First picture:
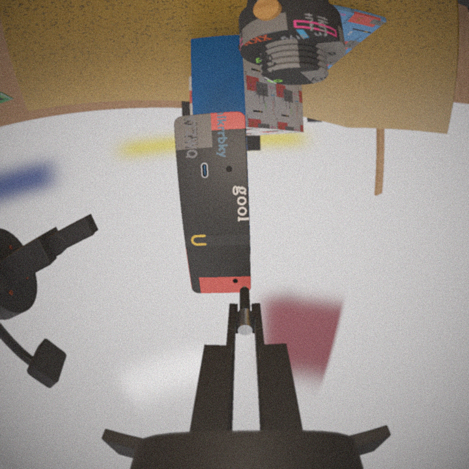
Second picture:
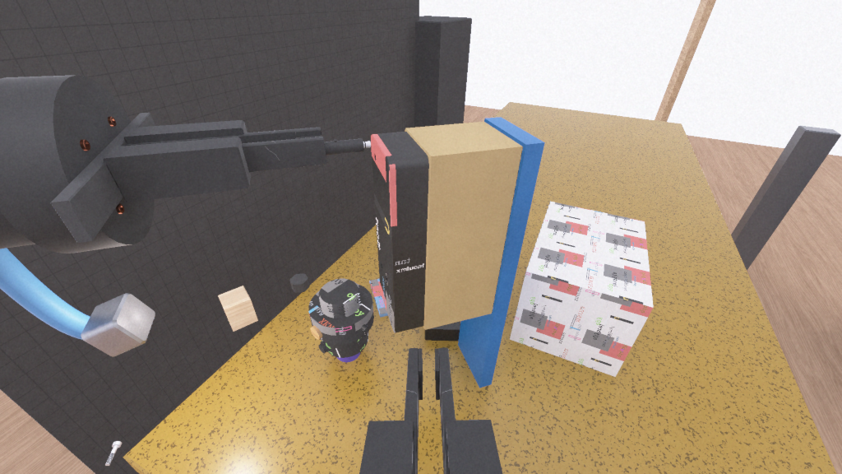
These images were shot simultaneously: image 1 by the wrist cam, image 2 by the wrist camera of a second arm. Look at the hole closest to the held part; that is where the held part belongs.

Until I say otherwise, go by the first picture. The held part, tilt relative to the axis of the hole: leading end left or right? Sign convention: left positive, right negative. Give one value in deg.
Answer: 0
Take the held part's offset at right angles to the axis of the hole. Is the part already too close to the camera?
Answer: No
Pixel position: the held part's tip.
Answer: [244, 287]
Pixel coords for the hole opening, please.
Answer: [235, 280]
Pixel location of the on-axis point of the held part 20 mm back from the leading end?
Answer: [244, 302]
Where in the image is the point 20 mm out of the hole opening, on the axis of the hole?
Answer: [234, 295]
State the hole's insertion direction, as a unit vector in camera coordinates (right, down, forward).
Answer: [0.01, -0.32, 0.95]
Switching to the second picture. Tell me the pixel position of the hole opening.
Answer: [375, 157]
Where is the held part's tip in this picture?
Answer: [370, 144]
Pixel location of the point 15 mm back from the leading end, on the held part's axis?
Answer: [345, 146]
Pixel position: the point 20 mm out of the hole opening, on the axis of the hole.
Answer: [342, 160]
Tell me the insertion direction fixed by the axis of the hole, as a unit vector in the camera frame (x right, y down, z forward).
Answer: [0.95, -0.16, 0.27]
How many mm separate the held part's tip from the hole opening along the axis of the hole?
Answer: 1.3 mm
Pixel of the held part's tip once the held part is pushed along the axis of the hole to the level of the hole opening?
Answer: [372, 144]
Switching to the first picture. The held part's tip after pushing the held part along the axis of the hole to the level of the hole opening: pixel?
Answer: [244, 286]
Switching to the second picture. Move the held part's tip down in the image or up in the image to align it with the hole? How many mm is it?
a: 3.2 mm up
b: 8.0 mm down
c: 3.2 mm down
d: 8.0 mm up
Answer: b
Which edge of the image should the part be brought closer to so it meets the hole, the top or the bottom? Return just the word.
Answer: bottom
